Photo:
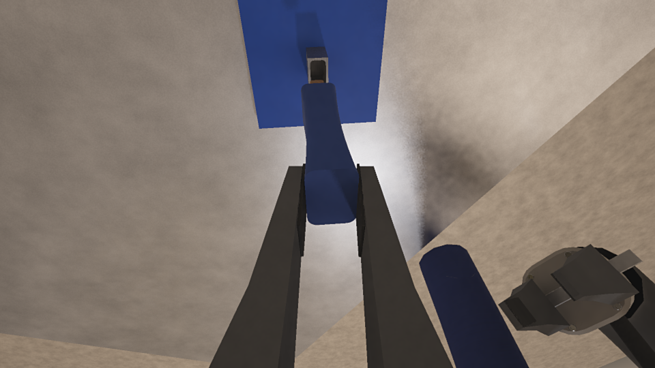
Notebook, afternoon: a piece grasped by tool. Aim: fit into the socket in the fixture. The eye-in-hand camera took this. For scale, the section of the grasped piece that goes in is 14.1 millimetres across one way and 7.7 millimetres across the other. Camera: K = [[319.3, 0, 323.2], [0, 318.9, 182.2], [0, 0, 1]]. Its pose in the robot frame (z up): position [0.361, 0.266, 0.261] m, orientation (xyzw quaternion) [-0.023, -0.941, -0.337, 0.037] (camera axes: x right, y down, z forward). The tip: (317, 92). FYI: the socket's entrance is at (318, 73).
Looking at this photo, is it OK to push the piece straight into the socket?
No. Move the piece 2.7 mm to the right and 2.1 mm toward the viewer. Then guide it straight in.
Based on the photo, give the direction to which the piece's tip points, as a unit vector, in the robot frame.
[-0.01, 0.03, -1.00]
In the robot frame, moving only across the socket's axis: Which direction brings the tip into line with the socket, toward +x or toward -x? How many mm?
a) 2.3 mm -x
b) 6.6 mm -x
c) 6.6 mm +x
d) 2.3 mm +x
a
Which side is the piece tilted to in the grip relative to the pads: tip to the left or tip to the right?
left
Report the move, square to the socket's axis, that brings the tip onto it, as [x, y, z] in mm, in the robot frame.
[-2.3, -2.5, 0.0]
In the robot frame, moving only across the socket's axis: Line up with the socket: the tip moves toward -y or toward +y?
-y
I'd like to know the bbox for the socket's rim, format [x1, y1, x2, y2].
[310, 60, 326, 86]
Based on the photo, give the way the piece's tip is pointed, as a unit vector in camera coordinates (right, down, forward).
[-0.07, -0.61, 0.79]
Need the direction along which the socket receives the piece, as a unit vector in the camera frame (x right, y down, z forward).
[-0.09, -0.63, 0.77]
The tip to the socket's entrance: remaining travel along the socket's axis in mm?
21.1 mm
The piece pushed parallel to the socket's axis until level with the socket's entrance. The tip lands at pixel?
(314, 77)
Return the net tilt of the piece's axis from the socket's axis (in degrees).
2 degrees
